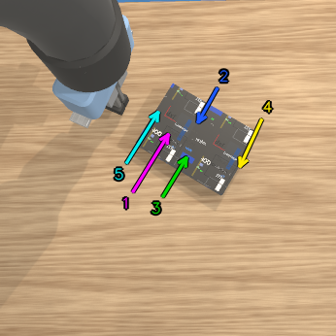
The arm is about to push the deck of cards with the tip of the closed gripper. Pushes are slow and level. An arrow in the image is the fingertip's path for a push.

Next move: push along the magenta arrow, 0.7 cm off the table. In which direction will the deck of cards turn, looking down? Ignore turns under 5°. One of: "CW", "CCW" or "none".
CW
